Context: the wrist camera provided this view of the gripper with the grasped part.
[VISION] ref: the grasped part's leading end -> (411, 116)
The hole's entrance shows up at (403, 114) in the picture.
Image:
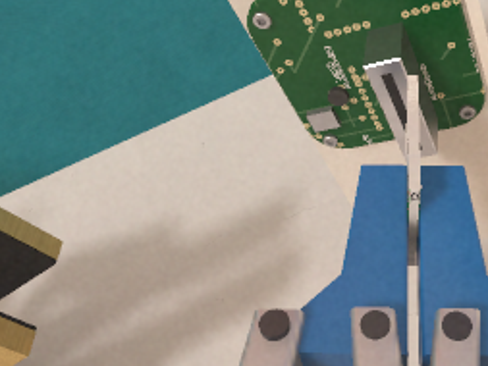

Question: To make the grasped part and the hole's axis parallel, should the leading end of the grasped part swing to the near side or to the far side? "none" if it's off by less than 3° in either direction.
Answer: none
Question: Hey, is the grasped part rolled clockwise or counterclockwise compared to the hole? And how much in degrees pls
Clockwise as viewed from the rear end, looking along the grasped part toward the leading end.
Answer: Clockwise, 19°
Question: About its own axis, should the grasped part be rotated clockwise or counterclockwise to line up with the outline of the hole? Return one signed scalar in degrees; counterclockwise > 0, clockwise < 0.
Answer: 19
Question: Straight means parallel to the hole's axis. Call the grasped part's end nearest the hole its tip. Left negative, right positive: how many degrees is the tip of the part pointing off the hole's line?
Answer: -2°
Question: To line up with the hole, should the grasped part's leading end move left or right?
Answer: Left
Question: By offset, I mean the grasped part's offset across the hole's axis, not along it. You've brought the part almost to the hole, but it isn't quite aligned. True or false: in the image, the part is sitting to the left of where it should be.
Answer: False
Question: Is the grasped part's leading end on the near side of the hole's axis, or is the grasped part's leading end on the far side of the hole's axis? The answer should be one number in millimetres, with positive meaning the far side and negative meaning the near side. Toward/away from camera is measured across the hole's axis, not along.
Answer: -1
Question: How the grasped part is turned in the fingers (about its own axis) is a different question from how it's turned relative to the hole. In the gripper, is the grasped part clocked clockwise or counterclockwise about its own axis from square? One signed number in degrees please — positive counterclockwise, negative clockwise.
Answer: 0
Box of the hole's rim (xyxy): [380, 72, 422, 151]
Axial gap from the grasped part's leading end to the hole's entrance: 1 mm
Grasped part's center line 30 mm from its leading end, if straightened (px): (407, 222)
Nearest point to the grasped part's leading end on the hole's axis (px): (402, 118)
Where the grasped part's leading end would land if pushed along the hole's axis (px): (411, 112)
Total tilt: 2°
